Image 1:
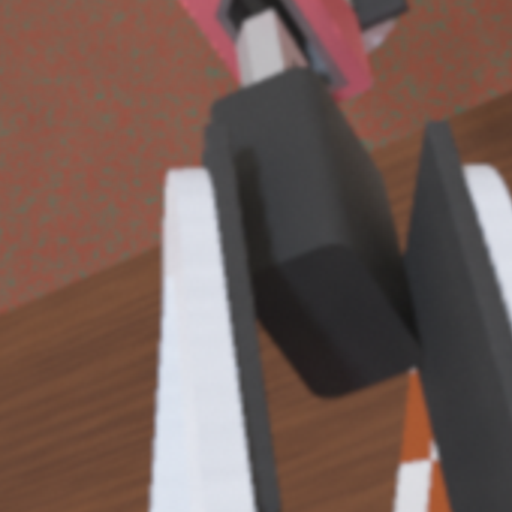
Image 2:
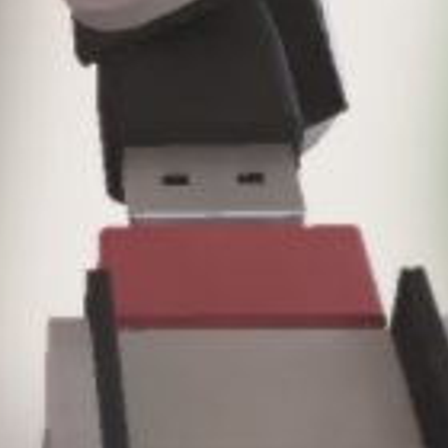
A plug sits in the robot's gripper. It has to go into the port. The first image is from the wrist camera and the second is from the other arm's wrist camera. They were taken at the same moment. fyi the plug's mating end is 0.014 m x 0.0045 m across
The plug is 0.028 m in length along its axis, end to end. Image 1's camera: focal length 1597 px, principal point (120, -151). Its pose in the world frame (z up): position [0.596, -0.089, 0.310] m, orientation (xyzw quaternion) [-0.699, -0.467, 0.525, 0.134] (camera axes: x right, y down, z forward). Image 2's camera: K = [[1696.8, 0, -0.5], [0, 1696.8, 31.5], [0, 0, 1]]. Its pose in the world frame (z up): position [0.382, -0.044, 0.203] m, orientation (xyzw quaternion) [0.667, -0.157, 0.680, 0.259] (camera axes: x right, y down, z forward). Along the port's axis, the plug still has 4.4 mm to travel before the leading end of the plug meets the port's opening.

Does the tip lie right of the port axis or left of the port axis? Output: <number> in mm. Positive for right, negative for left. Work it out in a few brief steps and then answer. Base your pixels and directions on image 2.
Tip at (217, 235), port at (224, 273)
Gap along the axis ≈ 4.4 mm
Pushed straight in, it lands at (224, 272)
Its miss has a component of 0.4 px right
Scale that way ≈ 12.87 px/mm
Offset = 0.4 / 12.87 = 0.0 mm
So: 0.0
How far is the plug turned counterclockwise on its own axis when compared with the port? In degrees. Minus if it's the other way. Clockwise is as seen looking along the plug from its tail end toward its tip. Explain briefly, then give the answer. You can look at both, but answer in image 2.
Across its tip, its midline runs from (130, 237) to (304, 233)
Matched to the port, that would run from (130, 236) to (304, 235)
So it's rolled about 1° clockwise
So: -1
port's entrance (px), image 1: (276, 40)
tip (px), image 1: (283, 71)
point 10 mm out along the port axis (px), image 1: (290, 116)
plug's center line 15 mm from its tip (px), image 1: (307, 195)
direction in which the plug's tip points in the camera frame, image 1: [-0.04, -0.54, 0.84]
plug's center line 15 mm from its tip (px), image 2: (196, 121)
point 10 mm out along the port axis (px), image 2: (209, 191)
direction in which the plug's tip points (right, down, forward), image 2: [0.02, 0.57, -0.82]
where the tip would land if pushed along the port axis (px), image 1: (277, 40)
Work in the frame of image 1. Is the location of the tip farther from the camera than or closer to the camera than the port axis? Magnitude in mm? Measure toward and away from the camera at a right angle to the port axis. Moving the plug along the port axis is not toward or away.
0.0 mm
